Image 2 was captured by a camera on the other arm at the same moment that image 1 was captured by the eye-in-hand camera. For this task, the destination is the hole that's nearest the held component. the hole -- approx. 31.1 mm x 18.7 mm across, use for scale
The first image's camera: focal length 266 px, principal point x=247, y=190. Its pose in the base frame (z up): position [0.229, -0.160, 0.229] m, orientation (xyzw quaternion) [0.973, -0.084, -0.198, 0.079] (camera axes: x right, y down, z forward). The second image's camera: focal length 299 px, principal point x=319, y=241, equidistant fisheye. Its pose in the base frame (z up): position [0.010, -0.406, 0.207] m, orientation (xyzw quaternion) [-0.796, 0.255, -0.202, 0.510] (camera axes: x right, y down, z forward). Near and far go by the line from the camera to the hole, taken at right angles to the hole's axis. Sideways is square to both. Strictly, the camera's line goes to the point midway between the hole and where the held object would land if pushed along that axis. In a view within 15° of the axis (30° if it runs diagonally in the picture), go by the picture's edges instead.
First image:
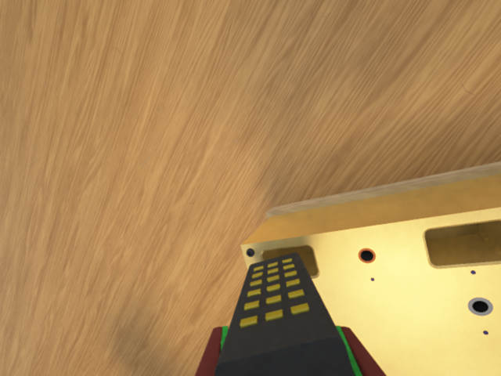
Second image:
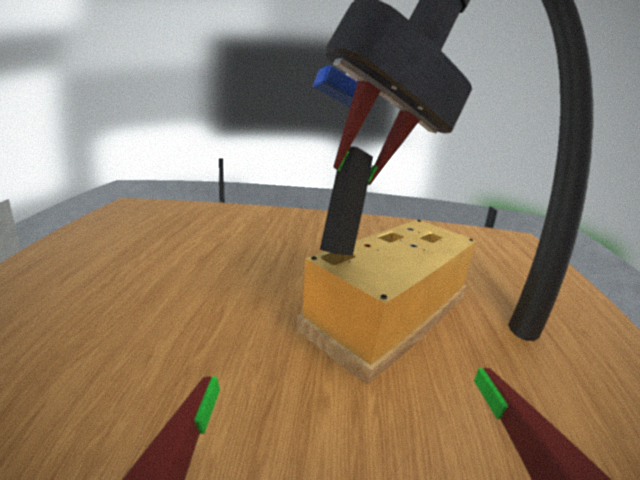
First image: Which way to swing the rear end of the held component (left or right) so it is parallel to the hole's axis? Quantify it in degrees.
left, 9 deg

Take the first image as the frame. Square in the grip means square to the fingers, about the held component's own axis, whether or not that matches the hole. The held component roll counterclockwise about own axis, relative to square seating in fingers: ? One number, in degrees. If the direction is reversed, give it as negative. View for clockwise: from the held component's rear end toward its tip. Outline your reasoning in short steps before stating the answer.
Across its tip, its midline runs from x=251, y=280 to x=303, y=266
Square in the fingers, that would run from x=250, y=272 to x=304, y=274
So it's rolled about 16° counterclockwise
Final answer: +16

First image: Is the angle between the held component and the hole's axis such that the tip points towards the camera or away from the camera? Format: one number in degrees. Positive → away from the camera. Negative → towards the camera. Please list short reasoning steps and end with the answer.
Tip at x=277, y=273
50 mm back along its center line: x=280, y=308
If it were straight, that would be at x=243, y=331
The difference has a component of 33.3 px towards the camera
At about 2.03 px/mm, that's 33.3 / 2.03 = 16.4 mm
Its rear end leans asin(16.4 / 50) = 19° that way, so its tip points away from the camera
Final answer: +19

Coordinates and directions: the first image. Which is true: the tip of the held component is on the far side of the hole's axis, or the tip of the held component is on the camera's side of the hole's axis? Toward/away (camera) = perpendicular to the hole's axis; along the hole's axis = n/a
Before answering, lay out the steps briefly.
The first image: tip at x=277, y=273, hole at x=288, y=263
The second image: tip at x=336, y=252, hole at x=338, y=256
Let g be the gap along the axis, d the offset away from the first image's camera, and s the offset to the right in the first image
s ≈ -3.0 mm
In the first image it looks 8.0 mm out along the axis: 0.49 g + 0.87 d + 0.02 s = 8.0
In the second image it looks 3.4 mm out along the axis: 0.9 g - 0.44 d + 0.06 s = 3.4
Solving: g = 6.7 mm, d = 5.5 mm
Final answer: far side
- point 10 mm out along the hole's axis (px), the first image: x=284, y=271
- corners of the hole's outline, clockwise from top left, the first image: x=260, y=252, x=310, y=245, x=319, y=276, x=268, y=280
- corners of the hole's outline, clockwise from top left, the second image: x=319, y=257, x=343, y=249, x=357, y=255, x=334, y=265
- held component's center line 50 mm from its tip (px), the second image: x=348, y=198
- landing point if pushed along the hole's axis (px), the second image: x=335, y=259
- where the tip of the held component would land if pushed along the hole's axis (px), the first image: x=280, y=268

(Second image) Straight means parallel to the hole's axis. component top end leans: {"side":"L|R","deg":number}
{"side":"R","deg":7}

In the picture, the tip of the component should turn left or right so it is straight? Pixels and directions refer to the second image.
right
